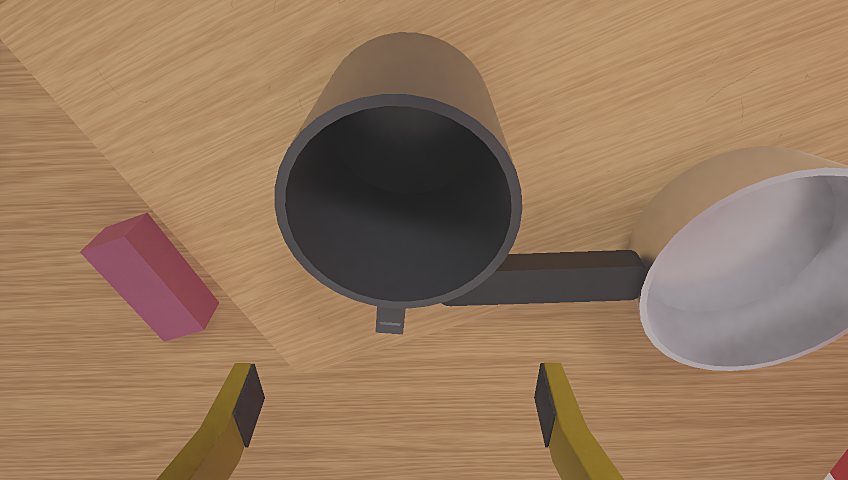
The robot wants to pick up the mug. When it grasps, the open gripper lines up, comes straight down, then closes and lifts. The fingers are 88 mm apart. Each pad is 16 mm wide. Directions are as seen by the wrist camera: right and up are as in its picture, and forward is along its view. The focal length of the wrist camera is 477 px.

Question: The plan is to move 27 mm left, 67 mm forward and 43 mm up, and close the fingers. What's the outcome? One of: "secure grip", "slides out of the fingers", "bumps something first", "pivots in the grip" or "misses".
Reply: bumps something first

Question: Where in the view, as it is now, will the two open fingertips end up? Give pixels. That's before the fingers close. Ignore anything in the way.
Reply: [252, 243] and [443, 242]
